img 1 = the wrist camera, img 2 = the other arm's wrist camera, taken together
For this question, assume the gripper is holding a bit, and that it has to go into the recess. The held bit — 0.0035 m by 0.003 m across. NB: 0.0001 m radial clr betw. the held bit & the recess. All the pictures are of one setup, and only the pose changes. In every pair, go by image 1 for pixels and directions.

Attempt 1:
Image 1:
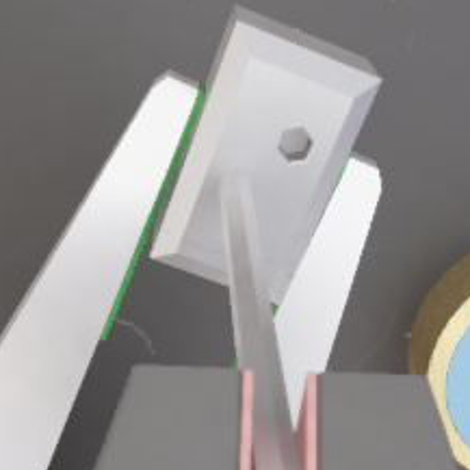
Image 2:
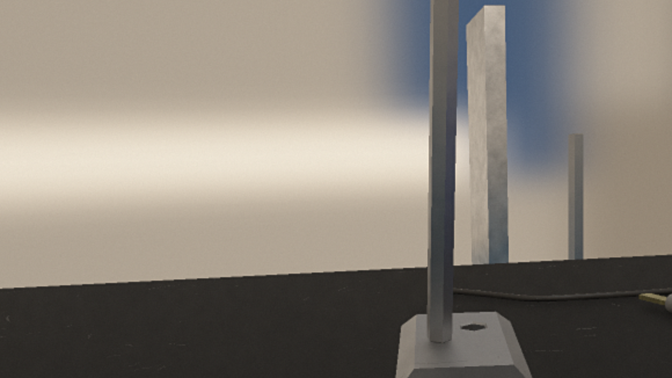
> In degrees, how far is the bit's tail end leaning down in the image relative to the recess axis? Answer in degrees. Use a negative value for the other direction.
+3.1
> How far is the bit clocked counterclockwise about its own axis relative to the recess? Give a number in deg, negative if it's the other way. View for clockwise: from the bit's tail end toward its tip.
+12.2
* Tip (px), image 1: [233, 182]
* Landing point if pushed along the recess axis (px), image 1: [233, 182]

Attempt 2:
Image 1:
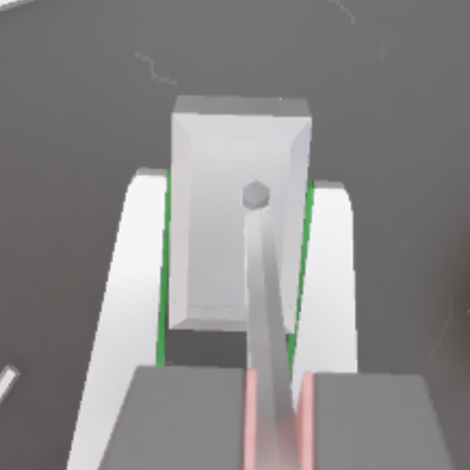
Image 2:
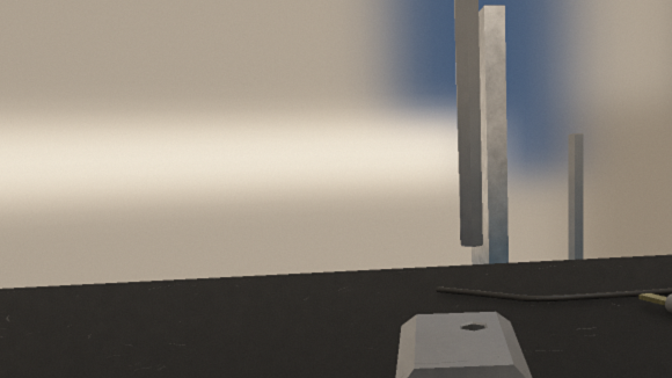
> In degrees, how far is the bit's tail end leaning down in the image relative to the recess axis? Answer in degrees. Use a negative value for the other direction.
0.0
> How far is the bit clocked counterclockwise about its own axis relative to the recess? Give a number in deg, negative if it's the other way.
0.0
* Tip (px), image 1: [257, 223]
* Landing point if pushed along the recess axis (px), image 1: [255, 197]

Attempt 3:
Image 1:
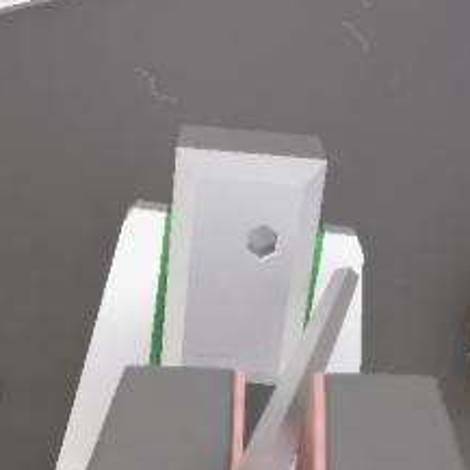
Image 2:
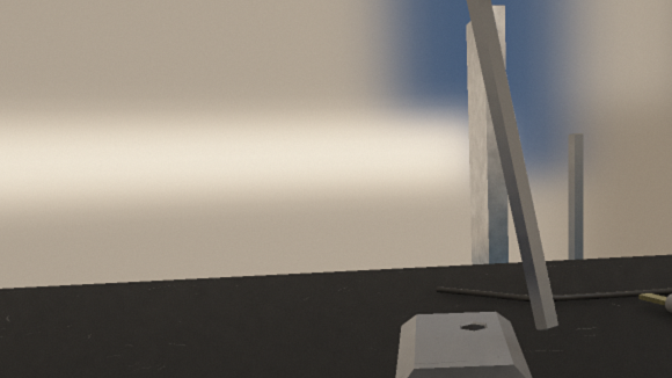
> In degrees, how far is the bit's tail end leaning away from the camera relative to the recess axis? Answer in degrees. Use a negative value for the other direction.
-9.1
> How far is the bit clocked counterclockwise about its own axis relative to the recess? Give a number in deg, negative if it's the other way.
-8.4
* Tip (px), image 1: [345, 279]
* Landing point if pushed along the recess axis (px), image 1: [344, 278]

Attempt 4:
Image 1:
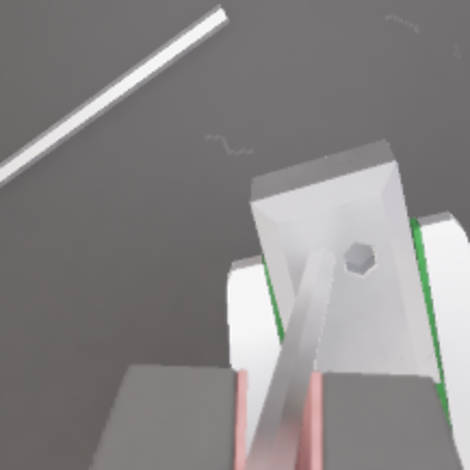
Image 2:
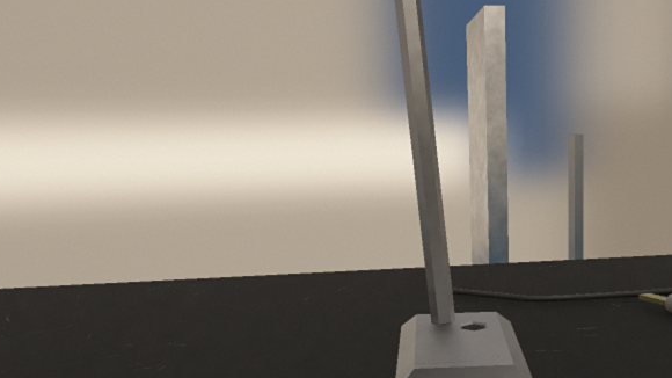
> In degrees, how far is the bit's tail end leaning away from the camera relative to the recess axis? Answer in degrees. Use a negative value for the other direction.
-4.7
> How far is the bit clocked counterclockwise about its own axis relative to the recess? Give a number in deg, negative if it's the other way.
-22.0
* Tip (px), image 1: [322, 261]
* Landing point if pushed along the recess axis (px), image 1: [321, 260]

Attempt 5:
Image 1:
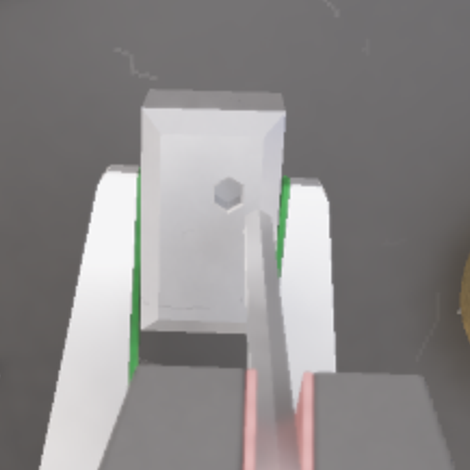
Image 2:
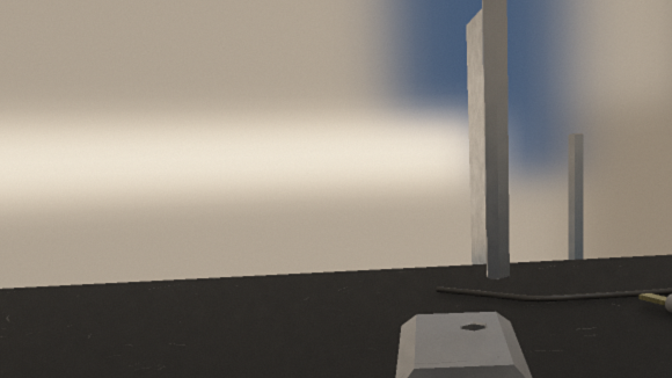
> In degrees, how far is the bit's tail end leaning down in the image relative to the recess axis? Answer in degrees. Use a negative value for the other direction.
0.0
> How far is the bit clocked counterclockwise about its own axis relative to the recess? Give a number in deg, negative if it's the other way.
0.0
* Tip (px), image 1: [257, 223]
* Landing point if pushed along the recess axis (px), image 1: [256, 206]
